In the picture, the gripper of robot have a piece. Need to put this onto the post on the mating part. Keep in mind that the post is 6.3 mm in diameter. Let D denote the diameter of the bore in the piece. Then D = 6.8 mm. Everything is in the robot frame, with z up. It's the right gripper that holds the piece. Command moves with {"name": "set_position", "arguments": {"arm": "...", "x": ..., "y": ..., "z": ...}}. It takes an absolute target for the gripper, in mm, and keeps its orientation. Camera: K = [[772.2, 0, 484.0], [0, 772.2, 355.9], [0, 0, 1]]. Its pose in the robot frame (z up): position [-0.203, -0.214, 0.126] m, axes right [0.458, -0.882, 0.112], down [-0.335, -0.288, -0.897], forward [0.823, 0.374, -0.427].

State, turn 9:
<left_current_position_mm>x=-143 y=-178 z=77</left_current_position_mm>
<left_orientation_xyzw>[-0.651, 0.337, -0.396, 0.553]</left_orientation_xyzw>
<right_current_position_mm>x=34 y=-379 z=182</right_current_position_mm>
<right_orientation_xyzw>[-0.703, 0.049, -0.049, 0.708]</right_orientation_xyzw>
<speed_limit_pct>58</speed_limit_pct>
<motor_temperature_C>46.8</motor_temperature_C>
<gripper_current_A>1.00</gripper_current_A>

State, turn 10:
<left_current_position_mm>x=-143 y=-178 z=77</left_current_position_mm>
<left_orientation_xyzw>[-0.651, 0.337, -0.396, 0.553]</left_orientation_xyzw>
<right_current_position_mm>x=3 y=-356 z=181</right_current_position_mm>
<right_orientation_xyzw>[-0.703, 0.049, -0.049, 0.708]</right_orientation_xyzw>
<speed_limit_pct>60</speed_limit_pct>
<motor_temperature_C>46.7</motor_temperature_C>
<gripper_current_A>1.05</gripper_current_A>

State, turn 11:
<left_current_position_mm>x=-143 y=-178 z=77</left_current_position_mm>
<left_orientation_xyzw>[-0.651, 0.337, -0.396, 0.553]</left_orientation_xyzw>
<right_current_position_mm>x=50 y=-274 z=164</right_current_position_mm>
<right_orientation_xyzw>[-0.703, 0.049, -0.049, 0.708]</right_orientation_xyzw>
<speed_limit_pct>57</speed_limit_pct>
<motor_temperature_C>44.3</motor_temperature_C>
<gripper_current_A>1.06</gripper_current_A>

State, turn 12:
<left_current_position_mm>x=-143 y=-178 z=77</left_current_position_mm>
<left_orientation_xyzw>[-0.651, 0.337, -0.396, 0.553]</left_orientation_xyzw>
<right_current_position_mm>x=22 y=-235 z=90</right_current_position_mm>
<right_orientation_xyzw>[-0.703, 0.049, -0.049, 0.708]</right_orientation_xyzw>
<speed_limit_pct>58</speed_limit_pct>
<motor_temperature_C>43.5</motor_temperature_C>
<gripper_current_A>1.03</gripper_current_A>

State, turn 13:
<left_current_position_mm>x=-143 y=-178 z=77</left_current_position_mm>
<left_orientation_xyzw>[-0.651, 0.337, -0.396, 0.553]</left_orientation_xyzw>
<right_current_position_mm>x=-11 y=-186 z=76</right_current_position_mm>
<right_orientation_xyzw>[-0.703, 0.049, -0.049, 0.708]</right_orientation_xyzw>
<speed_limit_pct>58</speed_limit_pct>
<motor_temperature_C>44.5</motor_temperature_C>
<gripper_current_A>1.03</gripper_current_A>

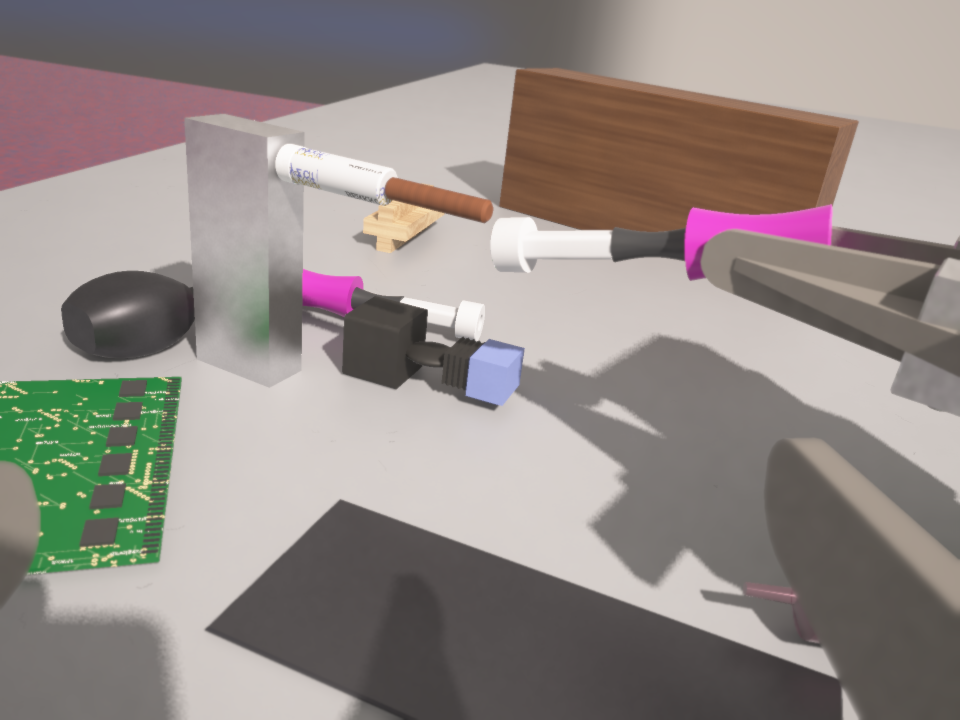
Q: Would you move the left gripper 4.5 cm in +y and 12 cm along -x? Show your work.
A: Now at x=-143 y=-178 z=77
Move by x=-120 y=45 z=0
x: -143 - 120 = -263
y: -178 + 45 = -133
z: 77 + 0 = 77
Answer: {"name": "set_position", "arguments": {"arm": "left", "x": -263, "y": -133, "z": 77}}
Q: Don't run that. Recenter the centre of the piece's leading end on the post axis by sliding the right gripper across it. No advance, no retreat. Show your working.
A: Now at x=-11 y=-186 z=76
Move by x=-6 y=0 z=10
x: -11 - 6 = -17
y: -186 + 0 = -186
z: 76 + 10 = 86
Answer: {"name": "set_position", "arguments": {"arm": "right", "x": -17, "y": -186, "z": 86}}
